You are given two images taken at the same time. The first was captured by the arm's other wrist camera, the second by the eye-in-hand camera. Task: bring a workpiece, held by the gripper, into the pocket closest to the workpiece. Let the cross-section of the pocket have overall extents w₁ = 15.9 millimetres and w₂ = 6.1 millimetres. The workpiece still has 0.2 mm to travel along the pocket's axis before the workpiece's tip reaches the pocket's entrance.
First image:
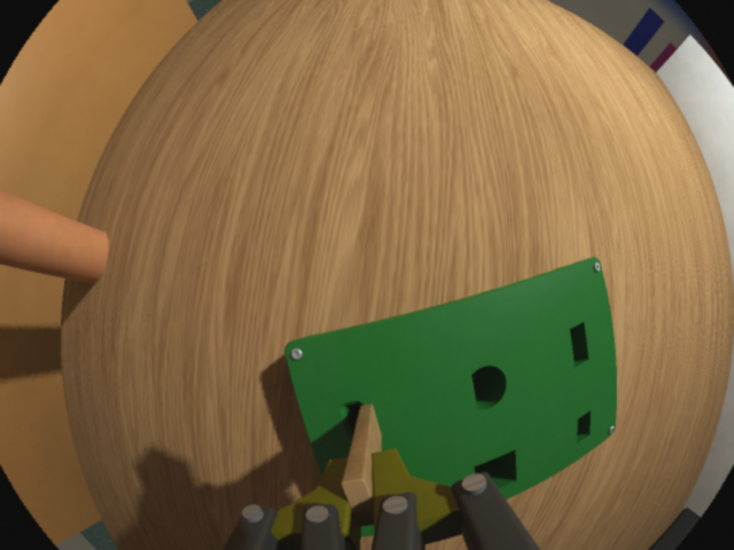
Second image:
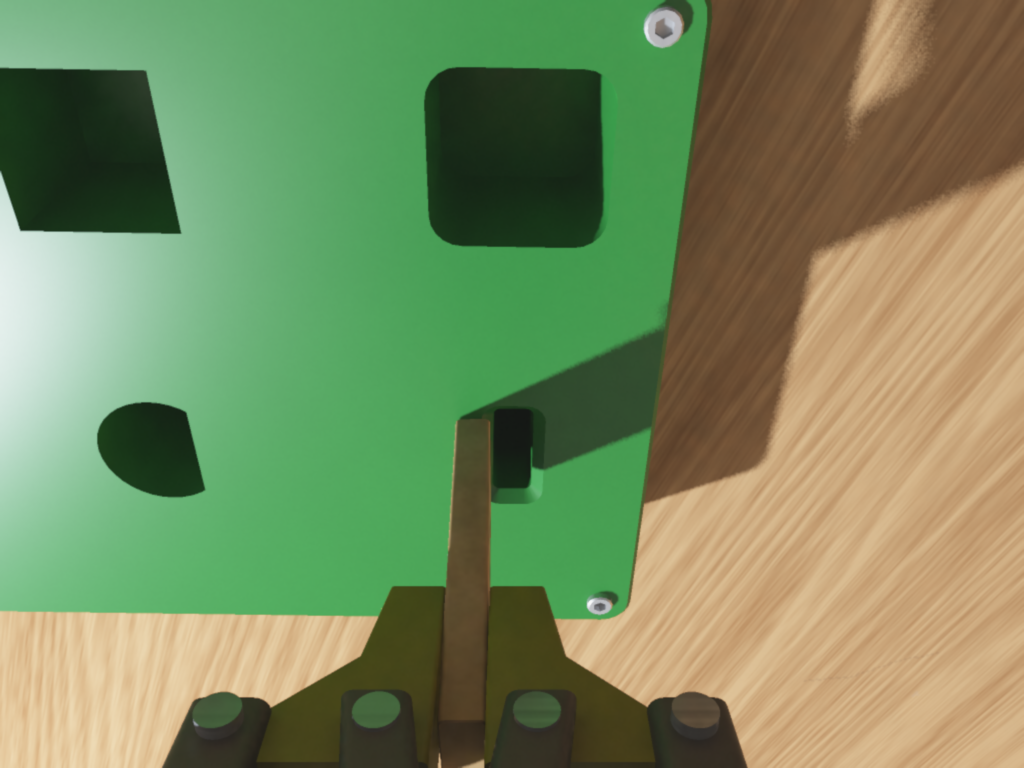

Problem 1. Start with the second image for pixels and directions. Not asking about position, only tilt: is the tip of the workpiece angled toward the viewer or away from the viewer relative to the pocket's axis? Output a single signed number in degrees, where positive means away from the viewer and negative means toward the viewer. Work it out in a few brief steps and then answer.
If it were straight, the workpiece would be seen about 40° from end-on
It's seen about 41° from end-on
Its rear end leans 41 - 40 = 1° away from the viewer, so its tip points toward the viewer
Answer: -1
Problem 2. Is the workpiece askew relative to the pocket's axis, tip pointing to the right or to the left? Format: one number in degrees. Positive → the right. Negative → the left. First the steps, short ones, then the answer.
Tip at (474, 456)
30 mm back along its center line: (468, 615)
If it were straight, that would be at (464, 613)
The difference has a component of 3.8 px to the right
At about 8.08 px/mm, that's 3.8 / 8.08 = 0.5 mm
Its rear end leans asin(0.5 / 30) = 1° that way, so its tip points to the left
Answer: -1
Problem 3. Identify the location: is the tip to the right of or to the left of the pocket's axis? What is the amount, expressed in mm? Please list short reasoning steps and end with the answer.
Tip at (474, 456), pocket at (512, 457)
Gap along the axis ≈ 0.2 mm
Pushed straight in, it lands at (474, 455)
Its miss has a component of 38.6 px to the left
Scale that way ≈ 6.61 px/mm
Offset = 38.6 / 6.61 = 5.8 mm
Answer: 5.8 mm left
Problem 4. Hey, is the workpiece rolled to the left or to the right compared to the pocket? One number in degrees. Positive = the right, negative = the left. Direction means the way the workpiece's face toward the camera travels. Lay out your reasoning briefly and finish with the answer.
Across its tip, its midline runs from (457, 457) to (490, 456)
Matched to the pocket, that would run from (457, 456) to (490, 457)
So it's rolled about 1° to the left
Answer: -1
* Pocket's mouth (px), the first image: (356, 423)
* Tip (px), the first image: (370, 421)
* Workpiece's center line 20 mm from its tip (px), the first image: (368, 445)
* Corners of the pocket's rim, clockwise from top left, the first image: (343, 407), (358, 404), (368, 439), (353, 441)
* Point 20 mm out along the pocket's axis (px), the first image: (351, 448)
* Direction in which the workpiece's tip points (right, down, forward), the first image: [0.05, 0.16, 0.99]
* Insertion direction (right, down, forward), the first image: [0.04, 0.15, 0.99]
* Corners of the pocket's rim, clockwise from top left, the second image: (492, 415), (534, 415), (531, 496), (492, 495)
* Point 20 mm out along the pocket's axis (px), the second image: (512, 554)
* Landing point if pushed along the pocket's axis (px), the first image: (371, 421)
